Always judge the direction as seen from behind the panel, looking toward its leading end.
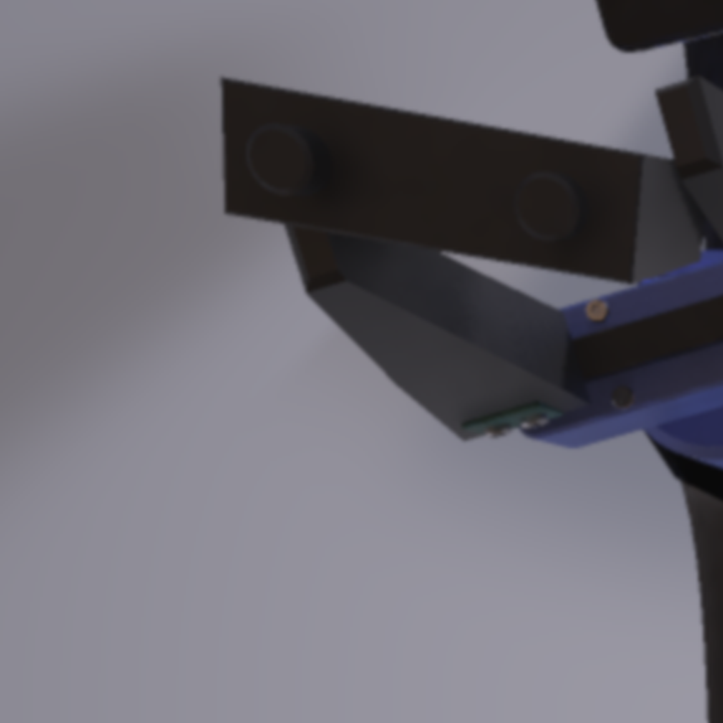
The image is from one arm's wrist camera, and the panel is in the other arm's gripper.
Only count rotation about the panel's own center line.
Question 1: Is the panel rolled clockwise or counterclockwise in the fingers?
Counterclockwise
